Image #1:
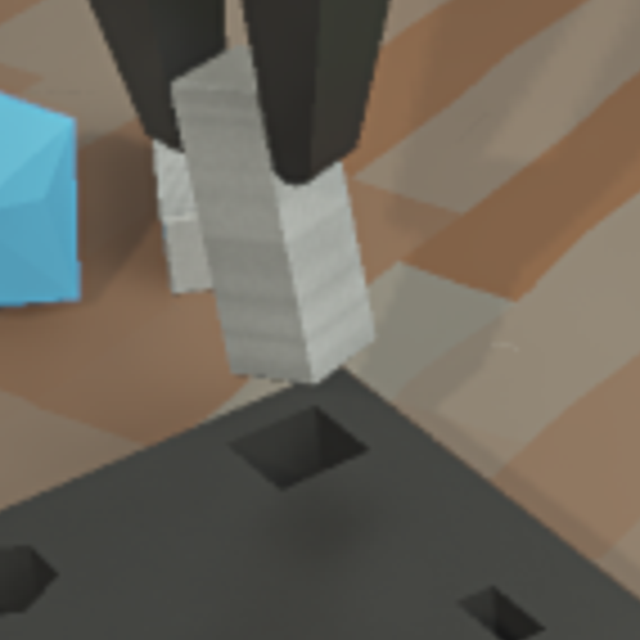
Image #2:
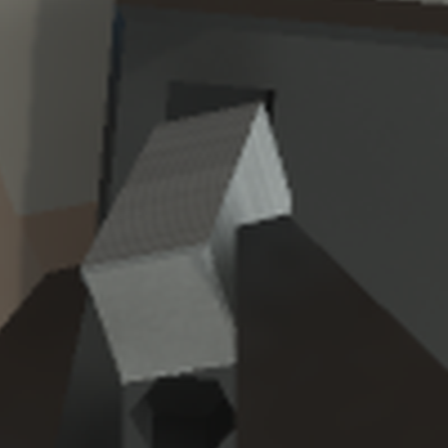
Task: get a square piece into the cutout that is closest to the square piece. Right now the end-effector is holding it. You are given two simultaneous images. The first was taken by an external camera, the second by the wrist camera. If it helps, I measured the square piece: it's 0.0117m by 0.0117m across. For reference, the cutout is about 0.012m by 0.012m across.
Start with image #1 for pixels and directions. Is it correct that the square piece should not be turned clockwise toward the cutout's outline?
No
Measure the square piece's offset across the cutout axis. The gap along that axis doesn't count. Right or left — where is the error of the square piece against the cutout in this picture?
Right
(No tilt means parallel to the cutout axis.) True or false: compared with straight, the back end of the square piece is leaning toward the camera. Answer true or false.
false
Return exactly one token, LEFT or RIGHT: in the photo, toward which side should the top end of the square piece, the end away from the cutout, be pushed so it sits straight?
RIGHT
